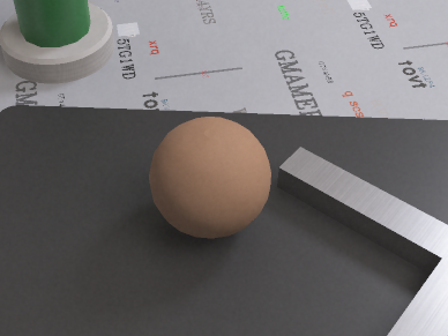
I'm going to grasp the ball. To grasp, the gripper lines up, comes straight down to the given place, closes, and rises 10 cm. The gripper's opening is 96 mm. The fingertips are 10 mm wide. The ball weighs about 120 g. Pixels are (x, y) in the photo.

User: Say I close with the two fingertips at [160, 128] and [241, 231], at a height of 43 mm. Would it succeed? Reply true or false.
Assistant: true
